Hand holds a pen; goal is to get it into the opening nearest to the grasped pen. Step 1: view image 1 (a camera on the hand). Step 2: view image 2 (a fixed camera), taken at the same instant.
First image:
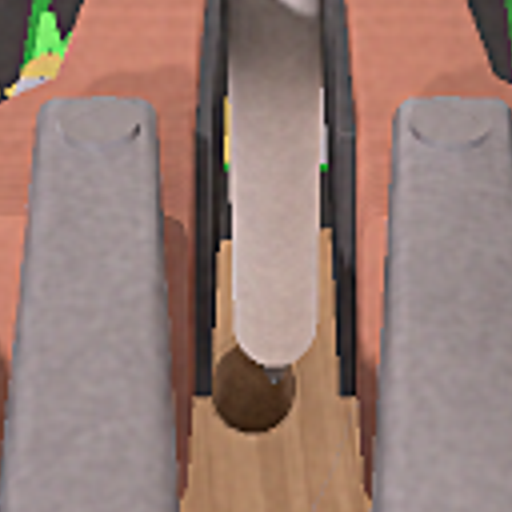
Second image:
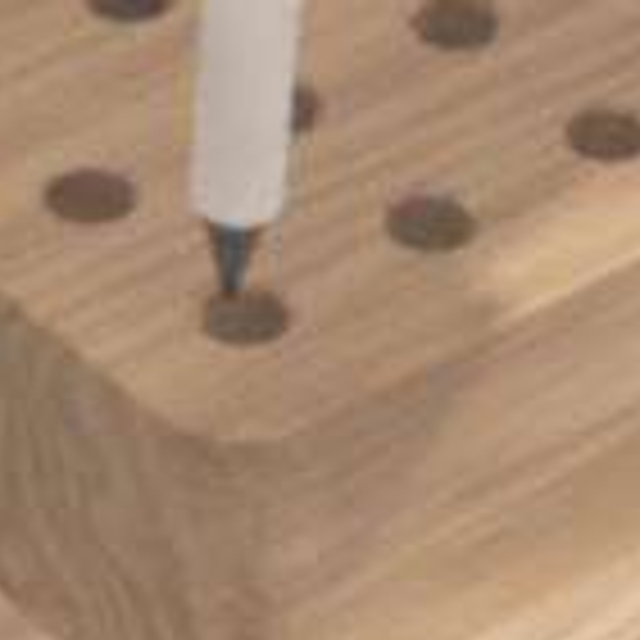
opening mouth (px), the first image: (253, 382)
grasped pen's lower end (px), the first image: (275, 380)
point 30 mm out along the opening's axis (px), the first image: (251, 160)
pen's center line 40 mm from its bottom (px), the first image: (275, 105)
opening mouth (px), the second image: (242, 311)
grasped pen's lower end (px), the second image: (228, 296)
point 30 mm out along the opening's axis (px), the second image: (245, 2)
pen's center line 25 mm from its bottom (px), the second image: (248, 35)
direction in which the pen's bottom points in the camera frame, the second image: [-0.12, 0.69, 0.71]
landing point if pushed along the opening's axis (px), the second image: (228, 298)
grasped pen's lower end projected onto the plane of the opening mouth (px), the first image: (275, 381)
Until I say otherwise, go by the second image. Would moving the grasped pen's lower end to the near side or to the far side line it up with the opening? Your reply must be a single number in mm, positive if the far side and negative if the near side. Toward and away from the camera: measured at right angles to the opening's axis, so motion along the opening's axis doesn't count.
-1.6
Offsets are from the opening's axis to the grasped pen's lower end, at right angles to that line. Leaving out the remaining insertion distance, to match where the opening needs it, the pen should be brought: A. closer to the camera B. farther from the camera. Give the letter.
A
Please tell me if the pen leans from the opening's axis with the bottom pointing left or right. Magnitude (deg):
left, 3°
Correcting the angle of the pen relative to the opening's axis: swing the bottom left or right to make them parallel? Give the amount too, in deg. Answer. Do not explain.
right, 3°
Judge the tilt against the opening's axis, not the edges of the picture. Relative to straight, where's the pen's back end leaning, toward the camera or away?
It's leaning away from the camera.
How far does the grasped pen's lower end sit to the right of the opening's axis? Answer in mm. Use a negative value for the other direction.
-1.2
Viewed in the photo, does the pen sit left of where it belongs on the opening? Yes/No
Yes
